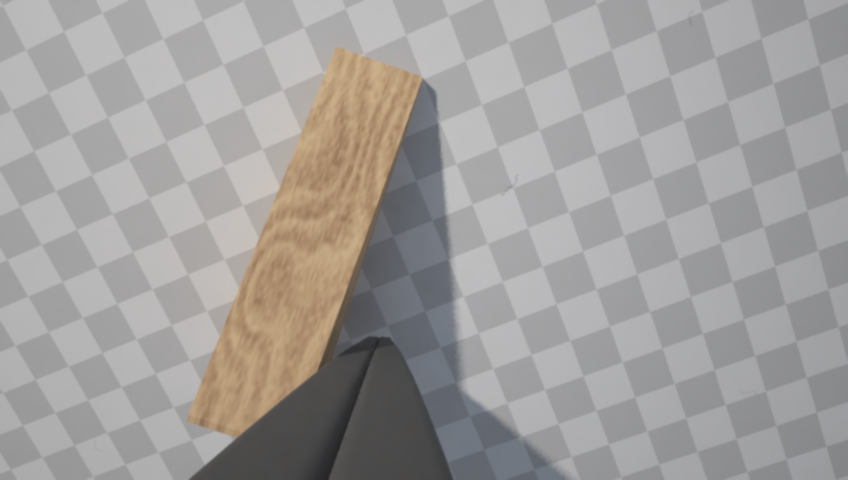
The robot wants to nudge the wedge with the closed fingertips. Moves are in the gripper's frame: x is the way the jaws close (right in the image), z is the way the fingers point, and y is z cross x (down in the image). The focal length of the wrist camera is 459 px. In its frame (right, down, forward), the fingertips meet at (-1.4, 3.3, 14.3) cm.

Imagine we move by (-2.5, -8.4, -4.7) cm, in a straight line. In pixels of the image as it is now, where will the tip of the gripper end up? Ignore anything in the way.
(199, 9)

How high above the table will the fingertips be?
5.8 cm

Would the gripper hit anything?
Yes

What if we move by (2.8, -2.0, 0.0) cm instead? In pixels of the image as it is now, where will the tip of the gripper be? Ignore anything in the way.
(472, 285)
